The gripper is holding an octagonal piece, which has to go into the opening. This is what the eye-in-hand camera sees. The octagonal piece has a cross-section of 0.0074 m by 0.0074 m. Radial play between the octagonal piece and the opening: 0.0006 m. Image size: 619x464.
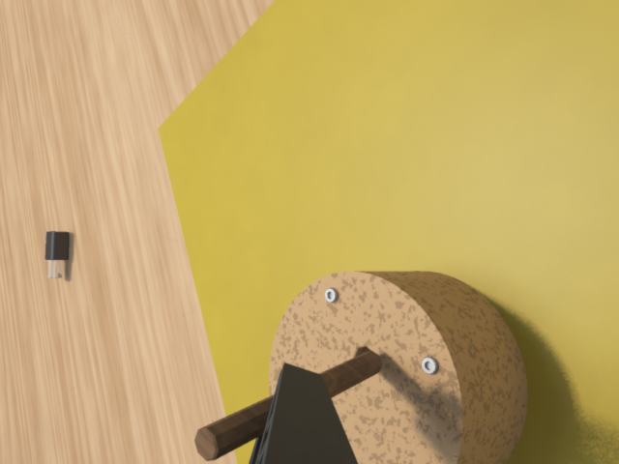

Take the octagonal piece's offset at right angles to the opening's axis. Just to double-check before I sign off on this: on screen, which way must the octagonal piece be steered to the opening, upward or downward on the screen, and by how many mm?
Upward, 1.4 mm
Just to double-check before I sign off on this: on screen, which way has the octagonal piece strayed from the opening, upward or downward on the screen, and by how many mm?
Downward, 1.4 mm
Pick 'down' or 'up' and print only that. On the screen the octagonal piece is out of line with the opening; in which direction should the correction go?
up
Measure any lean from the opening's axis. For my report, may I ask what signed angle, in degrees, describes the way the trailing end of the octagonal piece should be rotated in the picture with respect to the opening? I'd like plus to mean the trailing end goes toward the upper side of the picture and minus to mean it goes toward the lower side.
+8°
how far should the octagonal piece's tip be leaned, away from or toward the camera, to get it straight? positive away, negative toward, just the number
-5°
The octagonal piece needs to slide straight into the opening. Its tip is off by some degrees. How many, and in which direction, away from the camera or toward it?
5 degrees, away from the camera.
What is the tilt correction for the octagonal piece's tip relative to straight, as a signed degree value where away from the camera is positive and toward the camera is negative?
-5°
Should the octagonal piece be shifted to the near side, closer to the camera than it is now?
No
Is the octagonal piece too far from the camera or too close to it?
Too close to the camera, by 6.6 mm.
